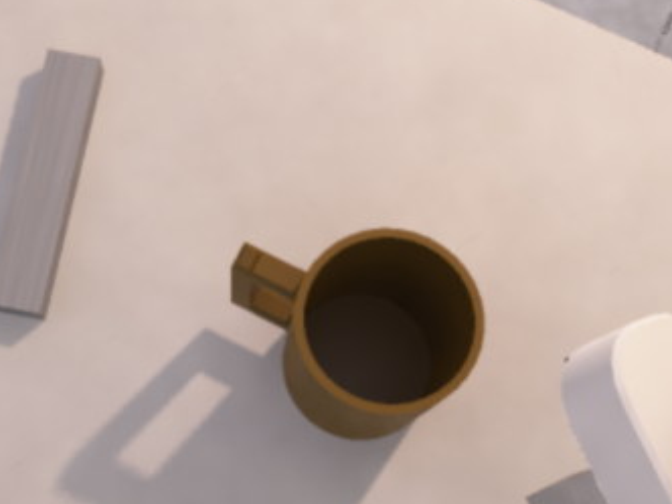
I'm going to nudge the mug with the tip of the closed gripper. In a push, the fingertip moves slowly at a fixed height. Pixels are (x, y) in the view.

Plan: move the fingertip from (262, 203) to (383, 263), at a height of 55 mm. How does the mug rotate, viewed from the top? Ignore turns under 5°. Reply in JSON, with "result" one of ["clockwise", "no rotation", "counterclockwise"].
{"result": "clockwise"}
